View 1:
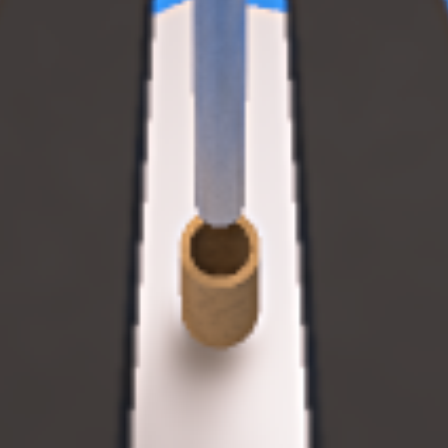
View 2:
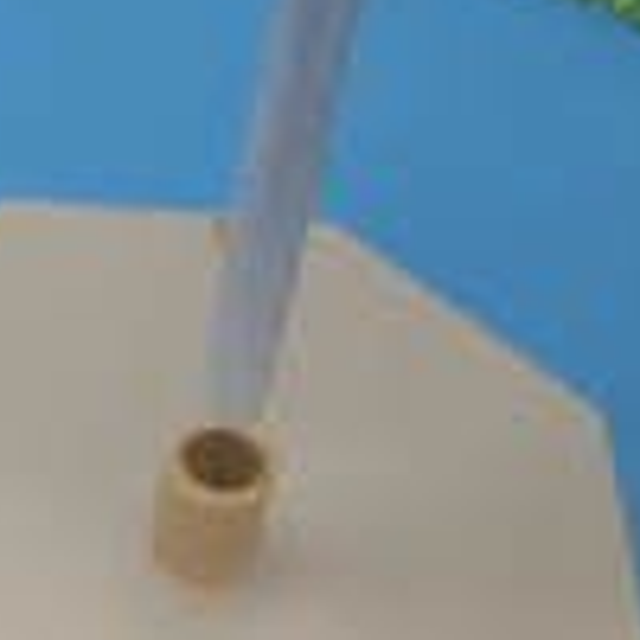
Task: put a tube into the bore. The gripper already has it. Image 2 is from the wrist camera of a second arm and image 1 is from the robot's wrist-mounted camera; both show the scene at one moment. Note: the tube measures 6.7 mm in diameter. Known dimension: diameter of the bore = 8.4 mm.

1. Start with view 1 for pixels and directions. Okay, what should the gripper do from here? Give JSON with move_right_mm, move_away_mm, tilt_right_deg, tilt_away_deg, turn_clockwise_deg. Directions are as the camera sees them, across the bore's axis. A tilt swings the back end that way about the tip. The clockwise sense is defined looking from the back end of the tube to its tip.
{"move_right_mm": 0.0, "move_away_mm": -0.5, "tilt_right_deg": 0, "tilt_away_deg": 0, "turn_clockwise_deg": 0}

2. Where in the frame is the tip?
(219, 202)

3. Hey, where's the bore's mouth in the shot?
(220, 247)

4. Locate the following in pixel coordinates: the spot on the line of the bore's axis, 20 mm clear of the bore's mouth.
(219, 152)

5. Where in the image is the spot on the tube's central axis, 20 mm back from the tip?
(219, 103)

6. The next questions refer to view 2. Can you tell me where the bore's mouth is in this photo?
(221, 460)

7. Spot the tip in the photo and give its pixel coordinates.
(230, 399)

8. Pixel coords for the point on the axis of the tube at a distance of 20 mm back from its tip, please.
(265, 241)

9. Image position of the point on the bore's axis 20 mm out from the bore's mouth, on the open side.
(254, 315)

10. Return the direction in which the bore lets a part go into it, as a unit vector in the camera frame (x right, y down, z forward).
[-0.05, 0.61, 0.79]

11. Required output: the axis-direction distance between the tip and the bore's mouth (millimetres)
9 mm

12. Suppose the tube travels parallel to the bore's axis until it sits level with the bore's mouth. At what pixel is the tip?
(216, 461)

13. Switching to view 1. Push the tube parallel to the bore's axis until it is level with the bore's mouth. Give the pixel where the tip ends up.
(219, 243)
